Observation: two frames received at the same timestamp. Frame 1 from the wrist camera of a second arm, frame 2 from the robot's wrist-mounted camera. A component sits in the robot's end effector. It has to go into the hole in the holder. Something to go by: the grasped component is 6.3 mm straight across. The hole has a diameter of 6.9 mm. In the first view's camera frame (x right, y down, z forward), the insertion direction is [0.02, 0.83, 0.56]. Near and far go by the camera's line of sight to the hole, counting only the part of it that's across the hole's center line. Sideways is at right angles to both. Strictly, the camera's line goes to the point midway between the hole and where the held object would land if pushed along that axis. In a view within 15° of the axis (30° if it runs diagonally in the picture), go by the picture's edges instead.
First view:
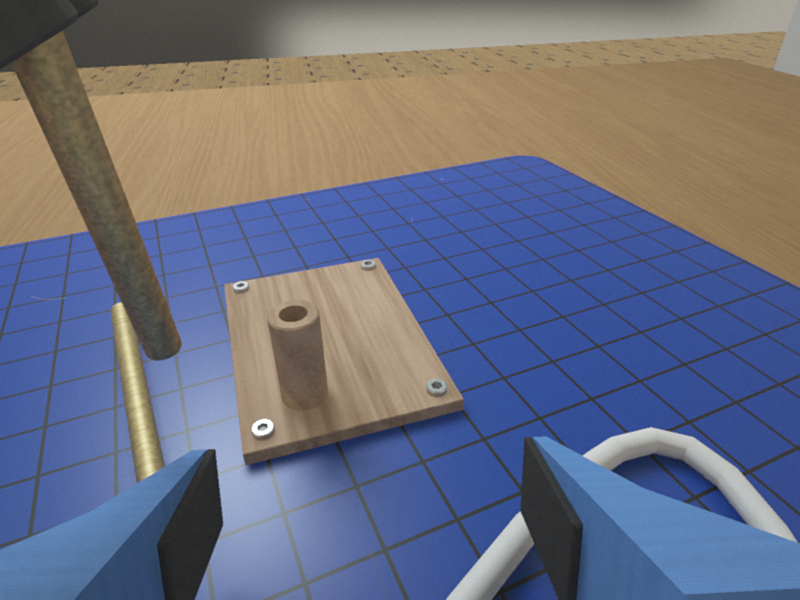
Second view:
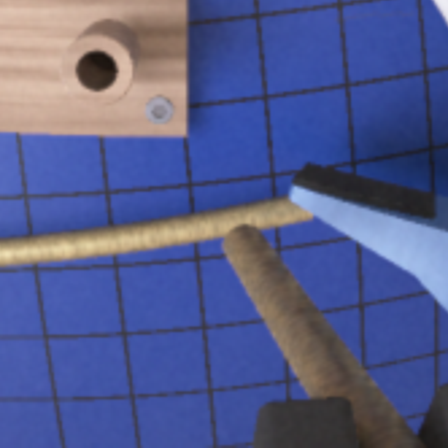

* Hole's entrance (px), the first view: [293, 313]
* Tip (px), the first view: [163, 347]
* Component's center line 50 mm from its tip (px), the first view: [40, 55]
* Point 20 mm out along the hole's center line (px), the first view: [281, 238]
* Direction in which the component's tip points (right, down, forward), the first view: [-0.01, 0.74, 0.67]
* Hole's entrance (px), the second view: [96, 70]
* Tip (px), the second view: [243, 243]
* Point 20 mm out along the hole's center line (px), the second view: [84, 93]
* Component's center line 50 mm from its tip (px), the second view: [364, 422]
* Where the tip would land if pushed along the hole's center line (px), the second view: [236, 213]
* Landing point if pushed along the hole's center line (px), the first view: [182, 403]
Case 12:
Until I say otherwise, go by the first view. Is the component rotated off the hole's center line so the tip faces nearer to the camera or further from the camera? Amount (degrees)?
Further, 8°
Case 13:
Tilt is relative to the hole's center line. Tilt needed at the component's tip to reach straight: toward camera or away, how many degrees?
Toward, 8°
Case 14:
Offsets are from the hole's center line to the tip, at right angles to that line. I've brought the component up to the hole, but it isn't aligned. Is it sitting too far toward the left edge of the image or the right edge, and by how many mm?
The left edge, 26.1 mm
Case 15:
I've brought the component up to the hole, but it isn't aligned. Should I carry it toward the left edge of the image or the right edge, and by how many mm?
The right edge, 26.1 mm
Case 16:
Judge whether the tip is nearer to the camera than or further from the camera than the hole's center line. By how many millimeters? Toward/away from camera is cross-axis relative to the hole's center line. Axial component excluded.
Nearer, 21.6 mm
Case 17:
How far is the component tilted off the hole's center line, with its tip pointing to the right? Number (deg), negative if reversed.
2
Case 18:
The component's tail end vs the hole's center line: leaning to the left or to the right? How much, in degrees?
Left, 2°
